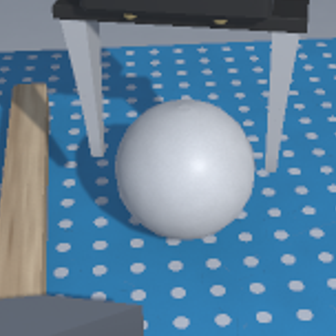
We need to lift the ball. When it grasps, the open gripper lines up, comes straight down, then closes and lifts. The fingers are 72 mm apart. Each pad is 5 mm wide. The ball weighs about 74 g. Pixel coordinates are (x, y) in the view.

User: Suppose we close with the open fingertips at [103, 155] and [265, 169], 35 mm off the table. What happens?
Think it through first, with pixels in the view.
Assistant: Way in: clear.
The fingers overlap it by 26 mm from their tips.
Width at the pads: 60 mm
Once gripped, the pads press on it about 10° from head-on.
Weight: about 74 g
Center of mass: [185, 169], 2 mm horizontally from the middle of where it's gripped
The pads can hold that.
Answer: It's held firmly, and lifts cleanly.
